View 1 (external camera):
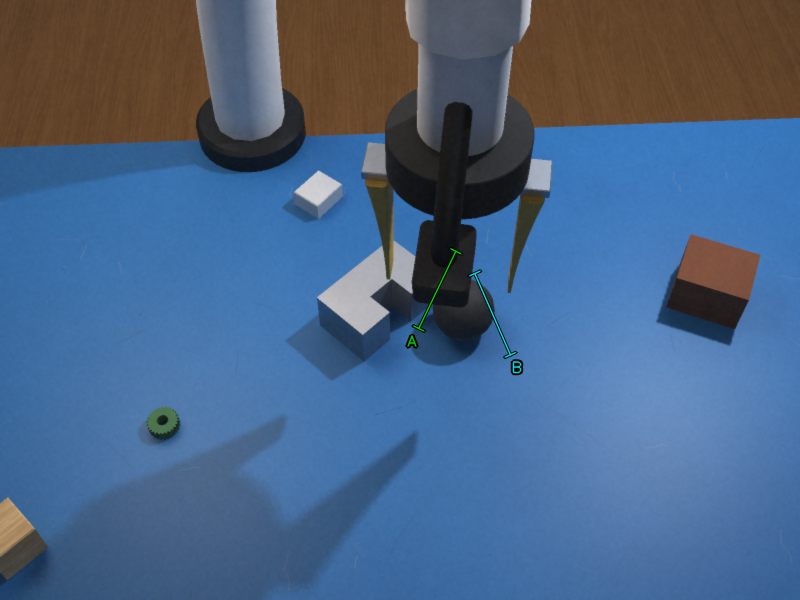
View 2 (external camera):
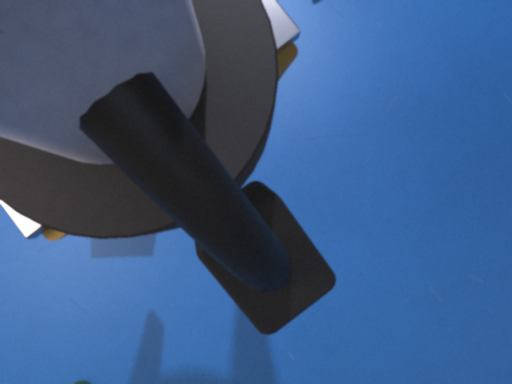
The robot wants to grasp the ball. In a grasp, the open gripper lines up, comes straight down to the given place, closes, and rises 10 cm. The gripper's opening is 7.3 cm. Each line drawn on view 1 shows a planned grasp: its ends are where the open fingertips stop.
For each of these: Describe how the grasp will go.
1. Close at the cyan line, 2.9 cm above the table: It slips out of the fingers as they lift.
